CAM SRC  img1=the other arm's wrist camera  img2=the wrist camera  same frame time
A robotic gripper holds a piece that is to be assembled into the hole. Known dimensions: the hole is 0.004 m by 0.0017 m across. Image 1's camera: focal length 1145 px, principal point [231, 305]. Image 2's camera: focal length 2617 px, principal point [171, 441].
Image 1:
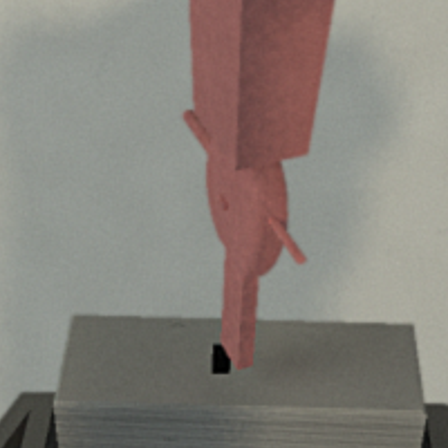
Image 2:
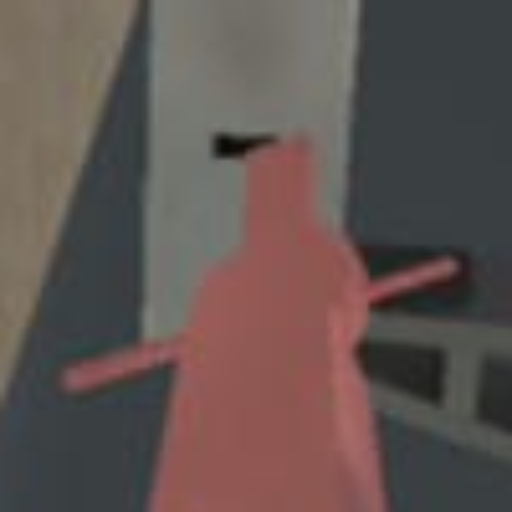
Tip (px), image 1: [236, 354]
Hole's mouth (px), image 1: [221, 358]
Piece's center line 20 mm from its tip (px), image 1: [247, 172]
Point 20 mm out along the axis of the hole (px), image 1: [223, 180]
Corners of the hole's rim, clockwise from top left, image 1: [212, 343], [231, 344], [230, 374], [211, 373]
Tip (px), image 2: [281, 151]
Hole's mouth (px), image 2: [244, 147]
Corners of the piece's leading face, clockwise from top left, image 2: [247, 151], [306, 130], [315, 151], [256, 172]
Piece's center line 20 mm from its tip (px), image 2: [276, 334]
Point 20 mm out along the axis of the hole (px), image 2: [228, 333]
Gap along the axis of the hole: 2.7 mm
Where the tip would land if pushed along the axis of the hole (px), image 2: [282, 129]
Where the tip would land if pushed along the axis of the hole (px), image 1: [236, 376]
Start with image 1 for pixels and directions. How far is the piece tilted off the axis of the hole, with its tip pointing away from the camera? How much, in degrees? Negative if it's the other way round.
1
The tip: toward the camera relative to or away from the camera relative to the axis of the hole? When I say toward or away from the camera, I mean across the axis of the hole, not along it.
Toward
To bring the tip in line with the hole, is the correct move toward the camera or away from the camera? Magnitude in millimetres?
2.2 mm away
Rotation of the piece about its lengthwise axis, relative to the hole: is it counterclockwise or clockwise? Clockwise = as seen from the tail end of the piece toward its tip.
Counterclockwise
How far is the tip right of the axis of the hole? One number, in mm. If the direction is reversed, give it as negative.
1.4
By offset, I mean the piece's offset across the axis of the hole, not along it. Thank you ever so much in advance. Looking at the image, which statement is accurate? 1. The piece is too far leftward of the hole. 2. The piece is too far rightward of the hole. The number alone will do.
2
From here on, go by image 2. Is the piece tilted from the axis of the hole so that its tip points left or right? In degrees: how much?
1 deg left
